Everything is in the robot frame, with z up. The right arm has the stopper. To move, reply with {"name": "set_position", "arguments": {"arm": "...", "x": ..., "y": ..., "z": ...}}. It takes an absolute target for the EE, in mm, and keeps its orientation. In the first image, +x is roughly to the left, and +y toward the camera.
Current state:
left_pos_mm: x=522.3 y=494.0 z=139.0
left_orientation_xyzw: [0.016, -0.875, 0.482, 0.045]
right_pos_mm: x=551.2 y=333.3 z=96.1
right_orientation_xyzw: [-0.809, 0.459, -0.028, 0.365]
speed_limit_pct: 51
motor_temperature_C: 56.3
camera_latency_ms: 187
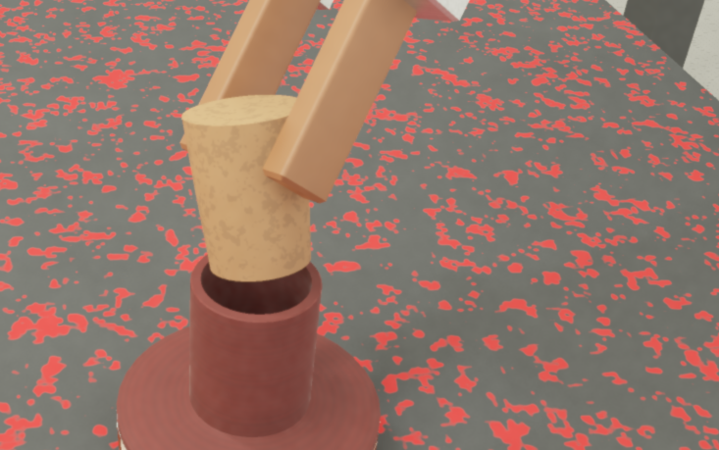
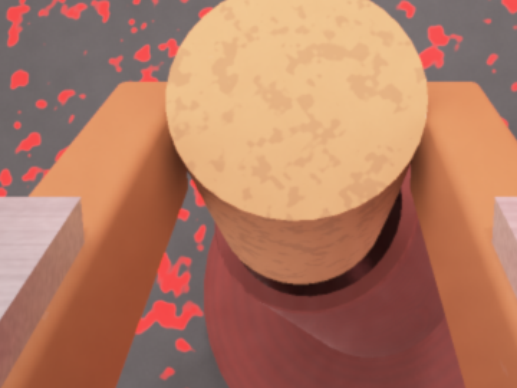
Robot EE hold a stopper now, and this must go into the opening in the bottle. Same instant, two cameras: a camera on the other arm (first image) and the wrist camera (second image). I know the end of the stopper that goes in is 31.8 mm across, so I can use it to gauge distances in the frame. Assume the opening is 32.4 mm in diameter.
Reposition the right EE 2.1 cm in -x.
{"name": "set_position", "arguments": {"arm": "right", "x": 530.2, "y": 333.3, "z": 96.1}}

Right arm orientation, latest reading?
[-0.809, 0.459, -0.028, 0.365]
